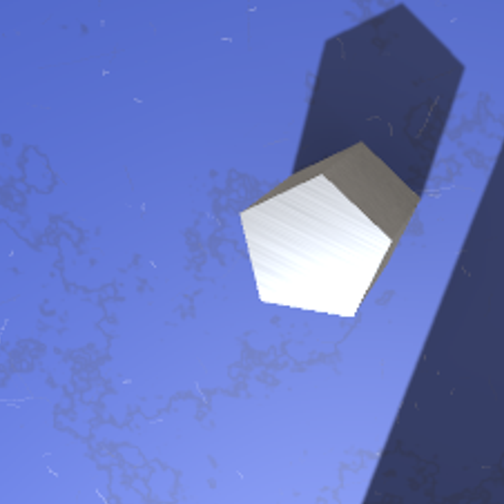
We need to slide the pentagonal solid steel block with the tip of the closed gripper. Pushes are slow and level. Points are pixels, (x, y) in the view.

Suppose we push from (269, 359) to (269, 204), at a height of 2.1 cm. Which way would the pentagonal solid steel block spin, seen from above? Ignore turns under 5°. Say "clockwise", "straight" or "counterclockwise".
clockwise
